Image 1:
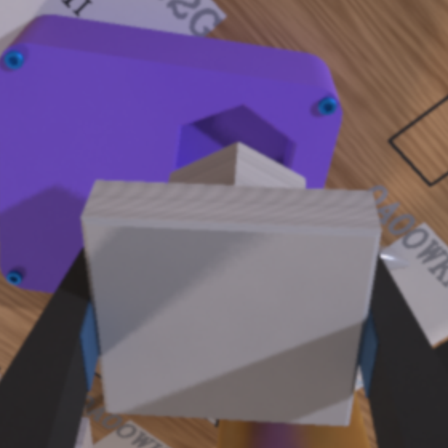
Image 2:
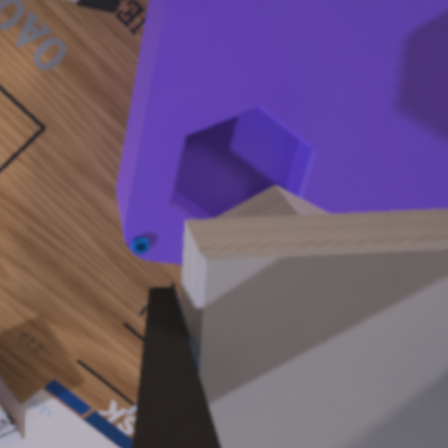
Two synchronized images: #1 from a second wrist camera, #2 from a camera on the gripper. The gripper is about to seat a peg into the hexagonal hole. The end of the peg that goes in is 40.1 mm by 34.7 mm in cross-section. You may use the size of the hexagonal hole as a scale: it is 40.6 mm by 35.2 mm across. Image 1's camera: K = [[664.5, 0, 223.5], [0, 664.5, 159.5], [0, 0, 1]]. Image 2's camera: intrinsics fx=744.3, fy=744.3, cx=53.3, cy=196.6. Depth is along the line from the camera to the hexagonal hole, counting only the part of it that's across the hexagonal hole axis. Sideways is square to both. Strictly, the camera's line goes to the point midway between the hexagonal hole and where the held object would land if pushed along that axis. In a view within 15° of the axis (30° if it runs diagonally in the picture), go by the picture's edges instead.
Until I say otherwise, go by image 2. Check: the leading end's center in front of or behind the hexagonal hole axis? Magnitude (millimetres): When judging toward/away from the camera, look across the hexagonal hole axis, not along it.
5.0 mm behind

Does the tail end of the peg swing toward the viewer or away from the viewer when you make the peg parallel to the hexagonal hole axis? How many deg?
1 degree away

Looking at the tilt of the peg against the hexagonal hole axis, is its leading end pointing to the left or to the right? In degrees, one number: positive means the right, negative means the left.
-3

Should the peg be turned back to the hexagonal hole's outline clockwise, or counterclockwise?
clockwise

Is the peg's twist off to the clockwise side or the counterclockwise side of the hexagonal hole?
counterclockwise
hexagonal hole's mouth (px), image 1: (232, 164)
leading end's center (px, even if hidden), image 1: (236, 204)
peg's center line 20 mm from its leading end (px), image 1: (233, 252)
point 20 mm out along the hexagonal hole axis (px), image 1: (232, 198)
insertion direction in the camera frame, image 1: [0.01, -0.49, 0.87]
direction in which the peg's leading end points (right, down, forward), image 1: [0.06, -0.52, 0.85]
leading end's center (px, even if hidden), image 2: (265, 258)
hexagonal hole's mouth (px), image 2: (242, 177)
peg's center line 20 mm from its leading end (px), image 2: (293, 302)
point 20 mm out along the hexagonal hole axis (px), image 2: (260, 210)
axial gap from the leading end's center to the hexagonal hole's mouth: 32.8 mm
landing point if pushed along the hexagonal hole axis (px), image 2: (235, 197)
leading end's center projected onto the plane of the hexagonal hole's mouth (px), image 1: (236, 146)

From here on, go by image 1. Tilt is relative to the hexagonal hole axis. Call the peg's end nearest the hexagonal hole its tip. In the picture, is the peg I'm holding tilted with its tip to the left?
No

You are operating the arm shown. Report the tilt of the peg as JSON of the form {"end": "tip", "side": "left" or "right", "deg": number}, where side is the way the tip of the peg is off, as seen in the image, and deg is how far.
{"end": "tip", "side": "right", "deg": 2}

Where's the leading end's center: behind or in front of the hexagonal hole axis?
in front

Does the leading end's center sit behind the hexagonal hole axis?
no
